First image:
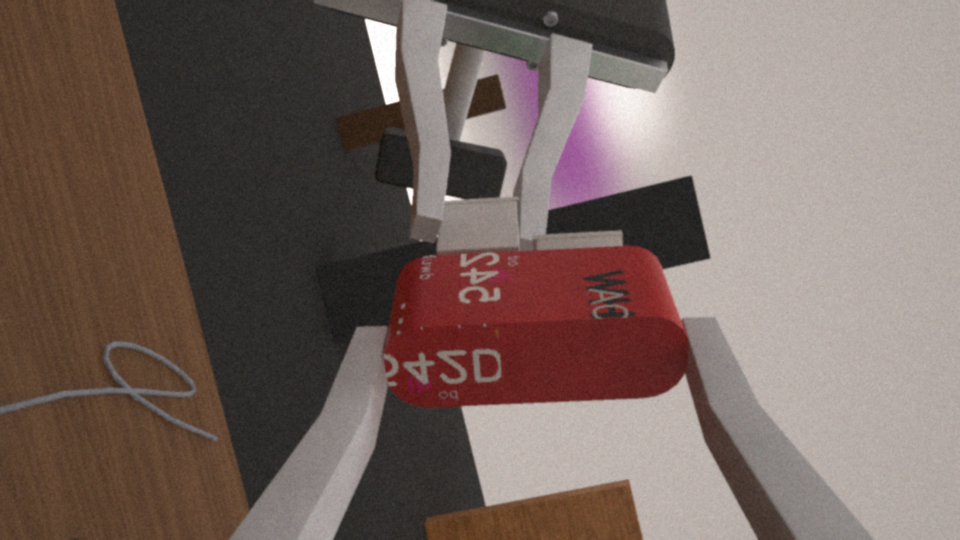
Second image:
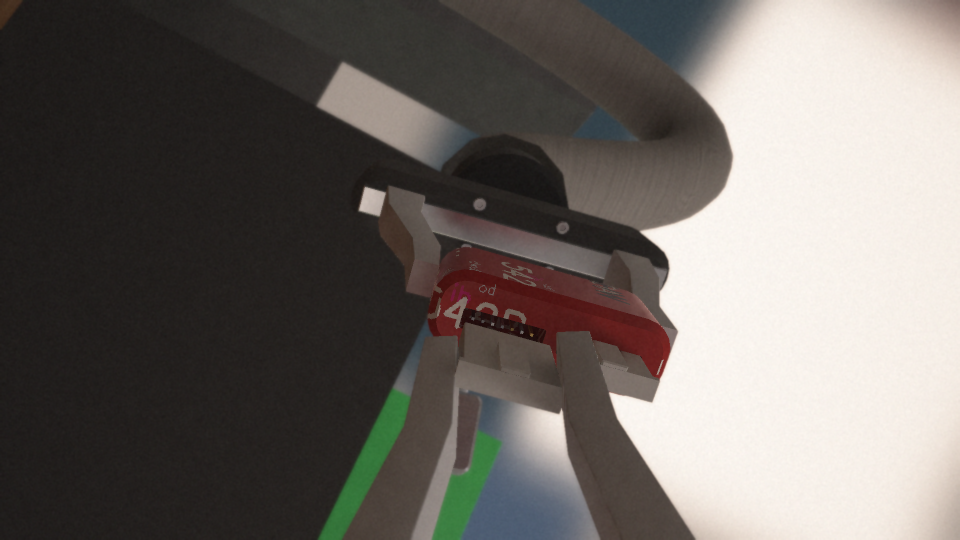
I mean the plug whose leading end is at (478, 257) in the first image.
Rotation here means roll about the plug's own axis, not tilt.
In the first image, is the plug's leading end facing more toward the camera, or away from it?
Toward
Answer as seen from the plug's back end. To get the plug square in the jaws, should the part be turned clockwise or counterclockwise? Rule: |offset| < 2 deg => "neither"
Counterclockwise
